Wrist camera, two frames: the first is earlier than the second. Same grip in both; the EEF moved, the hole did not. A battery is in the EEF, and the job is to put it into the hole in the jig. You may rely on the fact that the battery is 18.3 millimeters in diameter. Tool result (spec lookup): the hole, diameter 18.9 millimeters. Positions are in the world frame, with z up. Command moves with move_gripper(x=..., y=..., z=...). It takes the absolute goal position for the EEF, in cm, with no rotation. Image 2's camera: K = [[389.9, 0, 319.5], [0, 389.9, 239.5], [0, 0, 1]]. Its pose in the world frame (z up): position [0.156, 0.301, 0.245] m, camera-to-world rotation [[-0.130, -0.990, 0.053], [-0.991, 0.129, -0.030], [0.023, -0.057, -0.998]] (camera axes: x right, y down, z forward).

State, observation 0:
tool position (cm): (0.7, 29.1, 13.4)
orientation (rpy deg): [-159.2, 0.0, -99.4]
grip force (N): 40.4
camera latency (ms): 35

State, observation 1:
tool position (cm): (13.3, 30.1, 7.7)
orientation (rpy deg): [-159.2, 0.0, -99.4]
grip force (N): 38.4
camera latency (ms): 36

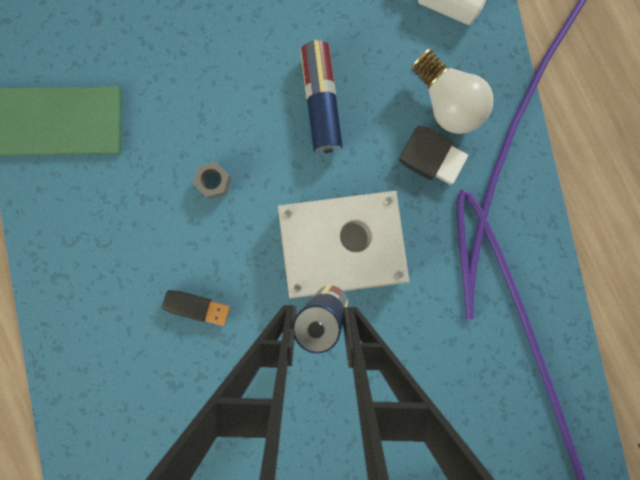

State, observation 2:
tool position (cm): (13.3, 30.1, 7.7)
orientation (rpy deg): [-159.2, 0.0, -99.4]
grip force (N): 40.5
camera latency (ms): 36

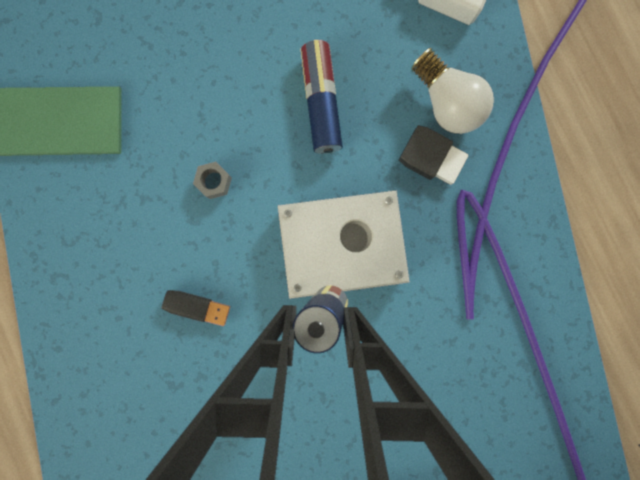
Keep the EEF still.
move_gripper(x=13.3, y=30.1, z=7.7)
